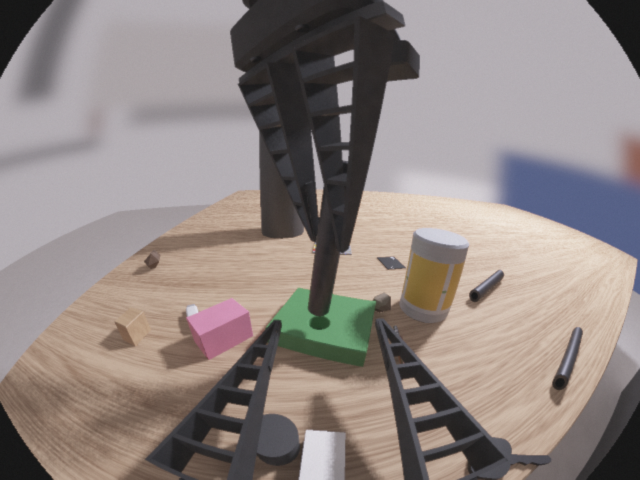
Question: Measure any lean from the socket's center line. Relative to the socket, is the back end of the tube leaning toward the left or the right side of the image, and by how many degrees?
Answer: Toward the right side, 5.5 degrees
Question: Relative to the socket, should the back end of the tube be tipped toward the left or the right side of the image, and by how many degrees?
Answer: Toward the left side, 5.5 degrees
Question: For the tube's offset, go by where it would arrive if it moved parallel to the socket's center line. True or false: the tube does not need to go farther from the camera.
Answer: False
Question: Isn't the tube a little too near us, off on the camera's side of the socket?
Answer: Yes
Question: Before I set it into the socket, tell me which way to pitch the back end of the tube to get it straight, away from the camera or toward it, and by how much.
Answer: Away from the camera by 5.1°
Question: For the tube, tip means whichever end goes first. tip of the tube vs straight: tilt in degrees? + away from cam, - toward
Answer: +5.1°
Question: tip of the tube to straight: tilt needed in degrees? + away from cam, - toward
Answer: -5.1°
